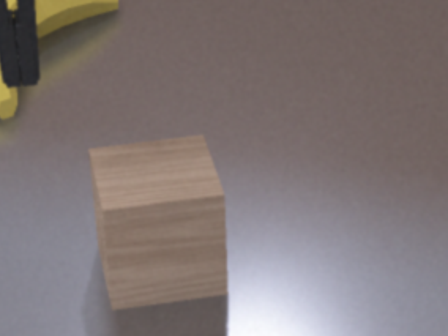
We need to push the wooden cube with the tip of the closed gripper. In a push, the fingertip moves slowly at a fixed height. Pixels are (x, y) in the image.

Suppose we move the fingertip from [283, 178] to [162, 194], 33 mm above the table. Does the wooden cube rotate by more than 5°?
Yes
